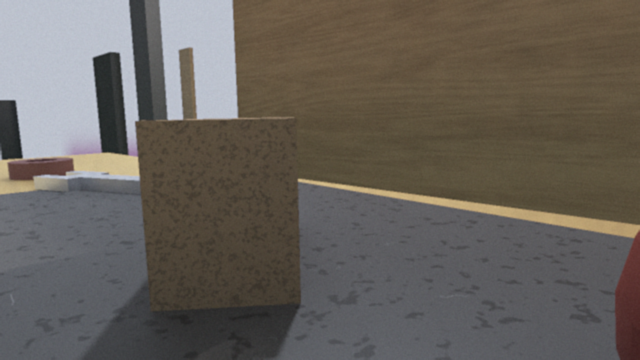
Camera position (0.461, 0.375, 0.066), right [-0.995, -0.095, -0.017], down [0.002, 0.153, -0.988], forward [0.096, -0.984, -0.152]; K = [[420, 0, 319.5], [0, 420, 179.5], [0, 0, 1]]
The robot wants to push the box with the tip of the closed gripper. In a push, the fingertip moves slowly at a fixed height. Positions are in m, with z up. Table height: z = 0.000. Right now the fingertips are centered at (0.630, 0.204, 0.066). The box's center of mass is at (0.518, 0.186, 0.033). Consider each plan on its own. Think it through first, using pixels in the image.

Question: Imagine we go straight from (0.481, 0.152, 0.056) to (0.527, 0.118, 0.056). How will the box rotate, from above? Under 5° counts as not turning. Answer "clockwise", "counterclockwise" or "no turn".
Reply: Center of mass: (239, 188)
Path: (323, 133) to (254, 131)
Looking along the push, its line passes 0.049 m right of the center of mass.
Pushing on the right turns it counterclockwise.
Answer: counterclockwise

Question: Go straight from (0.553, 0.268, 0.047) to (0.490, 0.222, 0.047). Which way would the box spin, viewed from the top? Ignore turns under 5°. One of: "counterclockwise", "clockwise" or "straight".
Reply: Center of mass: (239, 188)
Path: (27, 190) to (282, 168)
Looking along the push, its line passes 0.046 m right of the center of mass.
Pushing on the right turns it counterclockwise.
Answer: counterclockwise

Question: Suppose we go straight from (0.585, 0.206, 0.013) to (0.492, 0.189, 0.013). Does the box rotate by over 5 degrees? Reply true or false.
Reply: Center of mass: (239, 188)
Path: (79, 240) to (293, 231)
Looking along the push, its line passes 0.008 m right of the center of mass.
Pushing on the right turns it counterclockwise.
Answer: true

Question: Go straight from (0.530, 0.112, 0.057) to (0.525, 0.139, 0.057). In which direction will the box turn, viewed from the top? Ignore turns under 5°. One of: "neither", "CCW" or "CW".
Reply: Center of mass: (239, 188)
Path: (251, 130) to (248, 131)
Looking along the push, its line passes 0.002 m left of the center of mass.
That leaves almost no lever to turn it.
Answer: neither

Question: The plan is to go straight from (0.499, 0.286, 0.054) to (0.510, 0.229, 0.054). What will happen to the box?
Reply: Center of mass: (239, 188)
Path: (187, 170) to (223, 149)
The line of the push goes through the center of mass.
That leaves almost no lever to turn it.
Answer: It slides along with almost no turn.
